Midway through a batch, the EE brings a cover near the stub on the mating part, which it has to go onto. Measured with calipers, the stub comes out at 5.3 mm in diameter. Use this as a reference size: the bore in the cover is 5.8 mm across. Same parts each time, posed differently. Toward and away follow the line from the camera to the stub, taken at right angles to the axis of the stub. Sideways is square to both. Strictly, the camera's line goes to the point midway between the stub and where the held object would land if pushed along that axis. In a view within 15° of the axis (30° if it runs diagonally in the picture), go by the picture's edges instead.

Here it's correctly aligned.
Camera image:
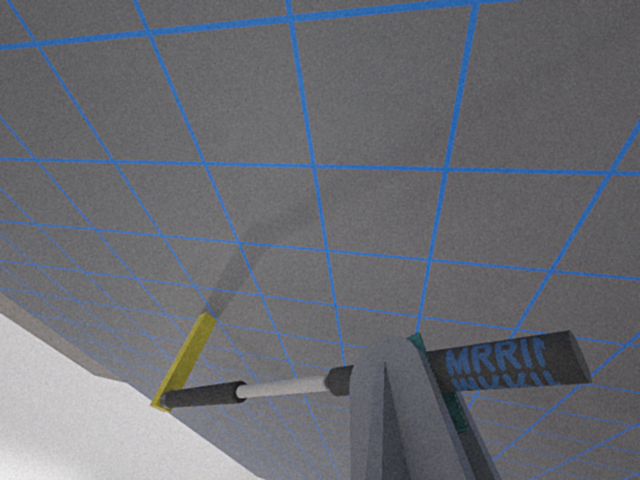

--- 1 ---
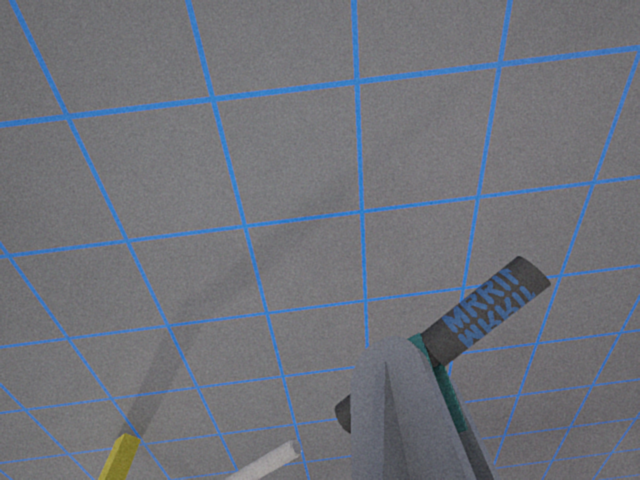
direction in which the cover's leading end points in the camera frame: [-0.72, 0.67, 0.16]

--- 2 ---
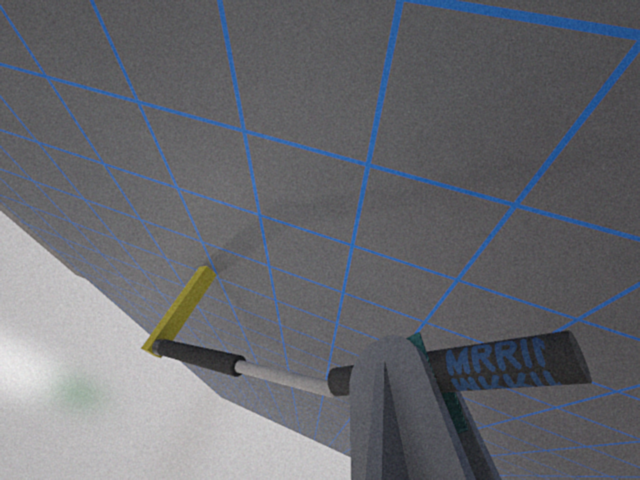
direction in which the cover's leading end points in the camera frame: [-0.71, 0.36, 0.61]

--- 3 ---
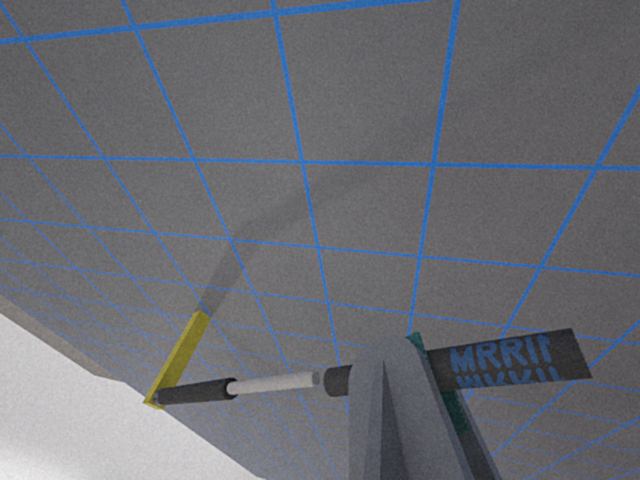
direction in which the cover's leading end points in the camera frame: [-0.77, 0.34, 0.54]

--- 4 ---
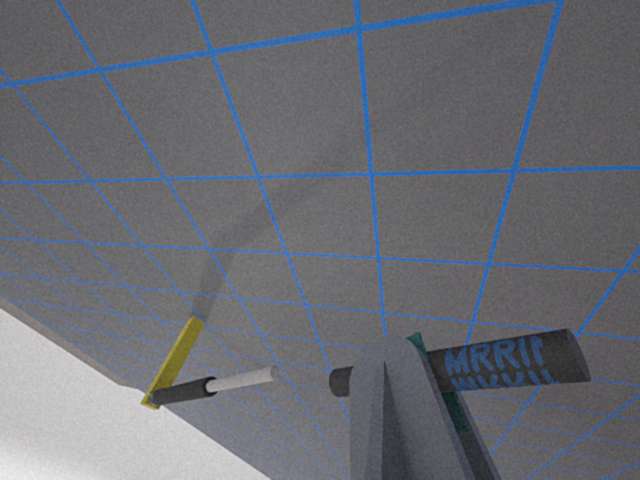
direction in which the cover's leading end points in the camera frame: [-0.69, 0.37, 0.62]

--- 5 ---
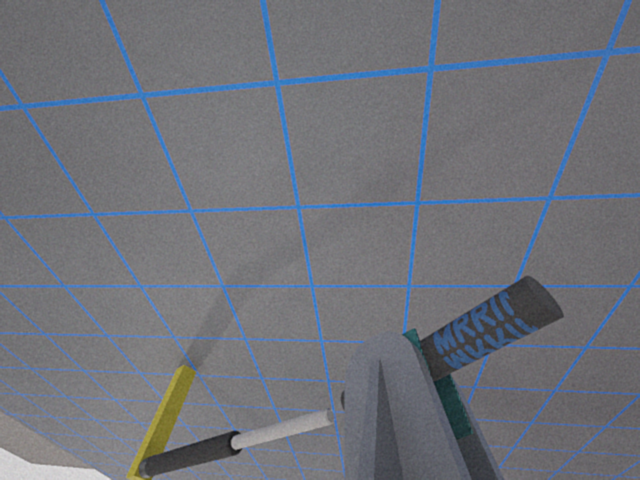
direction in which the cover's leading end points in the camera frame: [-0.55, 0.62, 0.56]

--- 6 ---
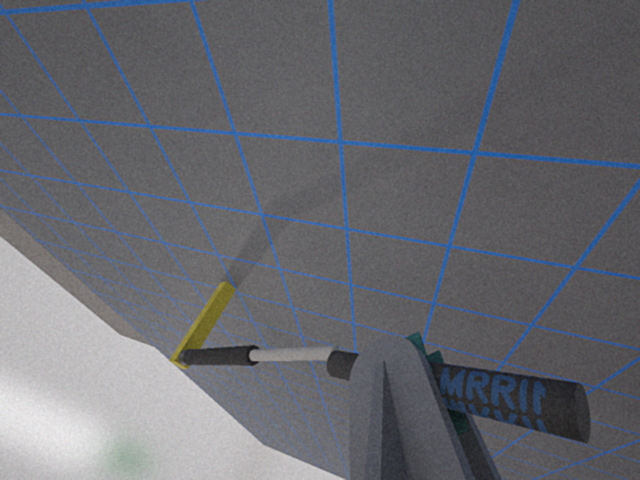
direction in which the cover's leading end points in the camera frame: [-0.66, 0.16, 0.74]

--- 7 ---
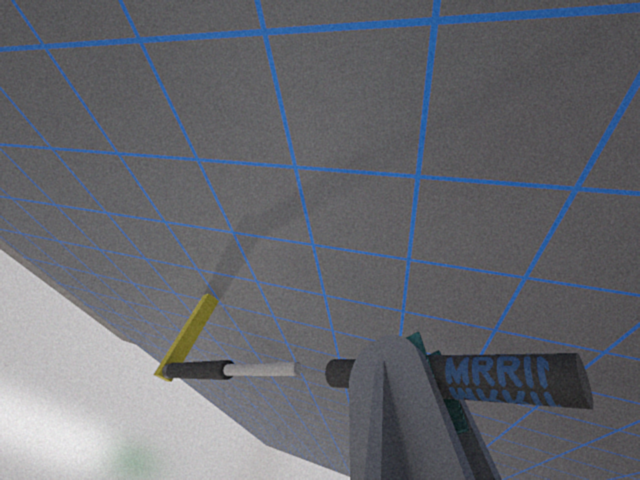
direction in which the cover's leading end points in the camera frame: [-0.71, 0.26, 0.66]
